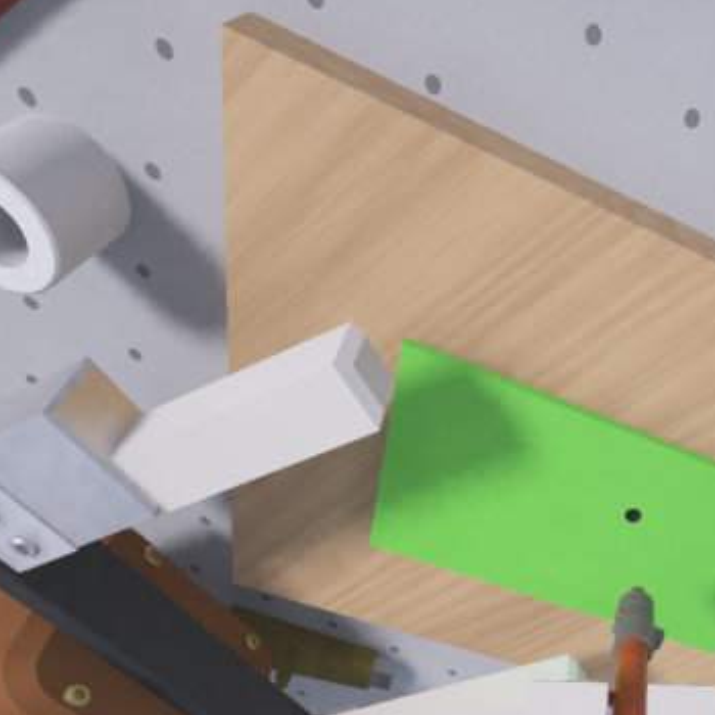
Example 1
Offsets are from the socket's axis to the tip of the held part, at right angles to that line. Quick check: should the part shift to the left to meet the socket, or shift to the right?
It should shift to the left.
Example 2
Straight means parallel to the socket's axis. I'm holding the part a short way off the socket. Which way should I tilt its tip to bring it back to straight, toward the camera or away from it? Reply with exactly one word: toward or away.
toward
